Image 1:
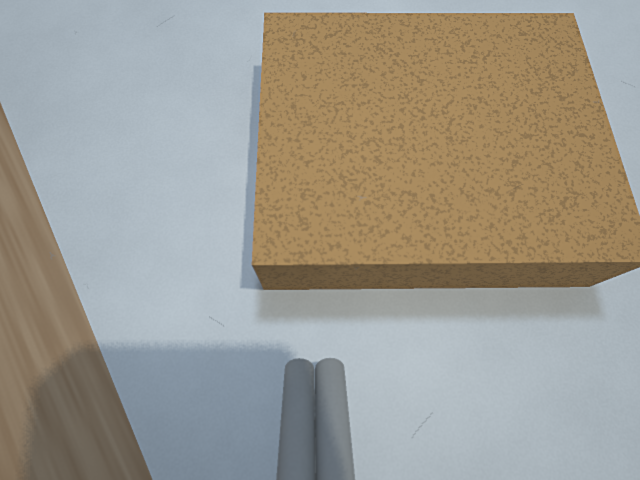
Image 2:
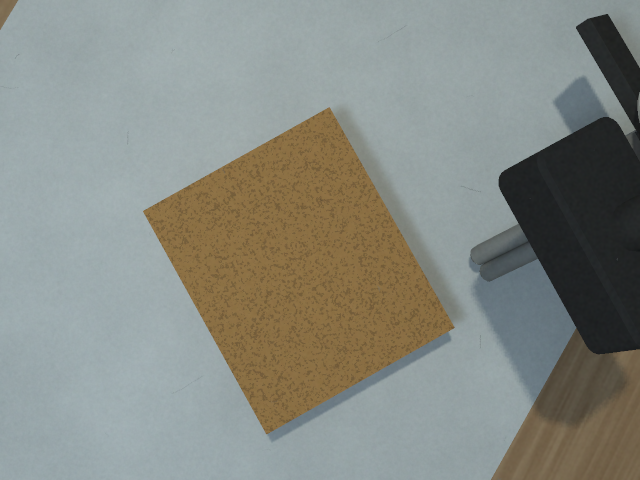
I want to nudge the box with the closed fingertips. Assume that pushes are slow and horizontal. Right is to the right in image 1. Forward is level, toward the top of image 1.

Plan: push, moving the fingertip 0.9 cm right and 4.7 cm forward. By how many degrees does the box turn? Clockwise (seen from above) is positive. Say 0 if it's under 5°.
9

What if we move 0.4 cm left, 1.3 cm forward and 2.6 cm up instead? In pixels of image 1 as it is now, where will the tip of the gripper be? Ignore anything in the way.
(296, 305)

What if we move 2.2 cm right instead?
(393, 372)
